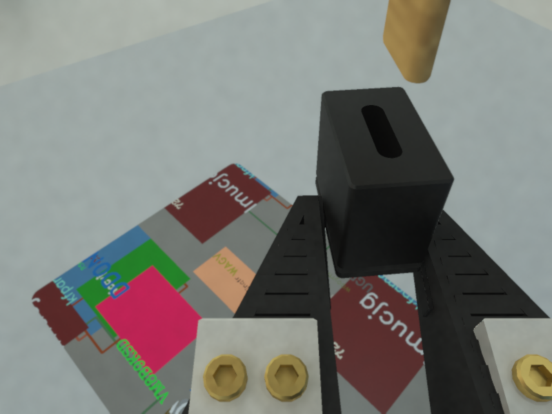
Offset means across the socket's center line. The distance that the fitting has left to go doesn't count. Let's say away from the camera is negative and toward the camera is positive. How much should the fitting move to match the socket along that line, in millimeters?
-0.9 mm

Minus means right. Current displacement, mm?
-1.4 mm

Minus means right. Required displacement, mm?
1.4 mm

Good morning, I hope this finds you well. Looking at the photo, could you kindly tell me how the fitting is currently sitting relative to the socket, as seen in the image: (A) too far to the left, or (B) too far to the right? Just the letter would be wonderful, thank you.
B
